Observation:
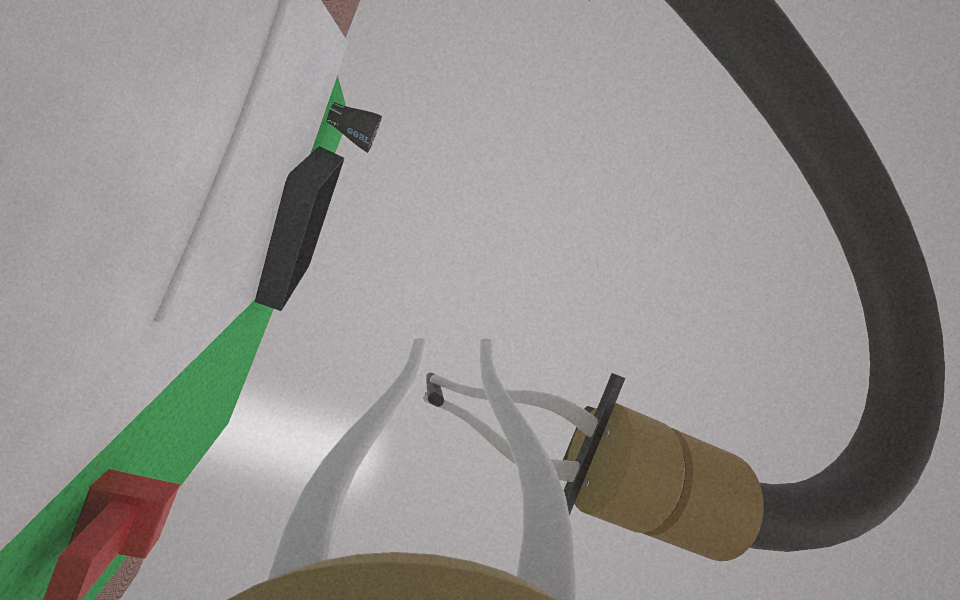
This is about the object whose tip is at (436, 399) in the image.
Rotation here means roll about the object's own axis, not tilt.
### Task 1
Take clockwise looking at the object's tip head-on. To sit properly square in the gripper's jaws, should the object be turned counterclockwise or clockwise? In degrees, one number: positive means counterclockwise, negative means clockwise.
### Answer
+8
